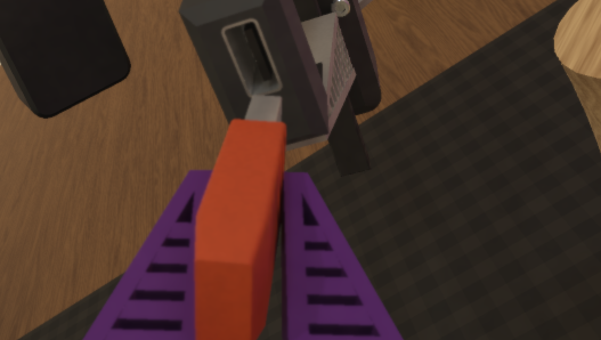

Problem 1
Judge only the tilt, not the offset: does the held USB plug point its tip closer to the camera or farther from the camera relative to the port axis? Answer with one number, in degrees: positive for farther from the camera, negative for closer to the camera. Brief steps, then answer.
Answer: Tip at (266, 131)
30 mm back along its center line: (240, 235)
If it were straight, that would be at (254, 269)
The difference has a component of 29.3 px closer to the camera
At about 6.46 px/mm, that's 29.3 / 6.46 = 4.5 mm
Its back end leans asin(4.5 / 30) = 9° that way, so its tip points farther from the camera
So: 9
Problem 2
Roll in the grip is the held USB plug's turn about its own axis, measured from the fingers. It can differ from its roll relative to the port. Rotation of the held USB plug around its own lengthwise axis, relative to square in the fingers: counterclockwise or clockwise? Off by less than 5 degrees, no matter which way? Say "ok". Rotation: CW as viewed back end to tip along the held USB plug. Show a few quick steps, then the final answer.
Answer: Across its tip, its midline runs from (251, 130) to (280, 132)
Square in the fingers, that would run from (251, 130) to (280, 132)
So it's rolled about 0°
So: ok
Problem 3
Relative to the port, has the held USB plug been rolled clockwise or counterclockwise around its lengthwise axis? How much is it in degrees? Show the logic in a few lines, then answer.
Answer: Across its tip, its midline runs from (251, 130) to (280, 132)
Matched to the port, that would run from (252, 135) to (280, 127)
So it's rolled about 21° clockwise
So: 21 degrees clockwise
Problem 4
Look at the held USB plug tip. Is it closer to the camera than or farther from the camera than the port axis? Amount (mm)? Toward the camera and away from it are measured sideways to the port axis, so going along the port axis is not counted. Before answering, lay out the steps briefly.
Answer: Tip at (266, 131), port at (252, 59)
Gap along the axis ≈ 10.5 mm
Pushed straight in, it lands at (269, 97)
Its miss has a component of 36.1 px farther from the camera
Scale that way ≈ 5.38 px/mm
Offset = 36.1 / 5.38 = 6.7 mm
So: 6.7 mm farther
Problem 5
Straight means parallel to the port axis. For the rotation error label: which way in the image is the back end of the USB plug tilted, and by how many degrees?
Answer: Left, 4°
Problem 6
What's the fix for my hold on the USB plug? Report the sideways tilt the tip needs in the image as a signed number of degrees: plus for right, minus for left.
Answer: -4°
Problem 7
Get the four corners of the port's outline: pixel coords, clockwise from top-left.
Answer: (223, 30), (253, 20), (280, 87), (251, 96)
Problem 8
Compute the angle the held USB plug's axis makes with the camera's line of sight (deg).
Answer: 24
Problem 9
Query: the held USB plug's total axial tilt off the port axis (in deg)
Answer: 10
